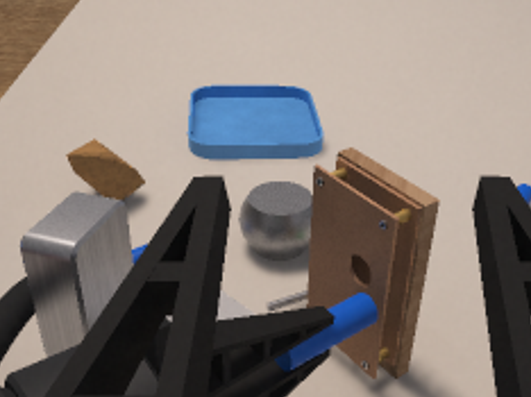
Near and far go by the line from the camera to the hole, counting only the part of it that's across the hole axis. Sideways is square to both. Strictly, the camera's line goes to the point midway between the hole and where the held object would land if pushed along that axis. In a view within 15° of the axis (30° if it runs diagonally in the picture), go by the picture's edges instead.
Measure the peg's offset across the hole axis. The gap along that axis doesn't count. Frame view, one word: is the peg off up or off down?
down

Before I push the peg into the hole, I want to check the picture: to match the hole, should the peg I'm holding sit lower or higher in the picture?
higher
